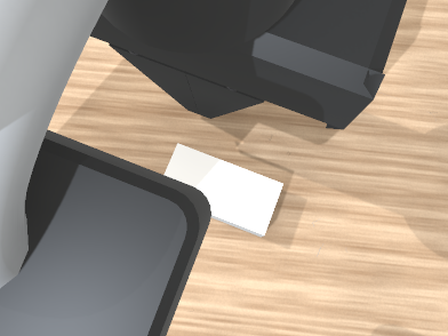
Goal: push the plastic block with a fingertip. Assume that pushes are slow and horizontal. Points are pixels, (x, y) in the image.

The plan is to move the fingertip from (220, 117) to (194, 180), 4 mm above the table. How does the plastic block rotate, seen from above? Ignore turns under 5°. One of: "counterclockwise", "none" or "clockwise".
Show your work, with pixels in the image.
In the image, it goes mostly down.
The center of mass is at (219, 190).
The push's line passes left of the center of mass.
Pushing down, left of the center of mass, turns it counterclockwise.
Answer: counterclockwise
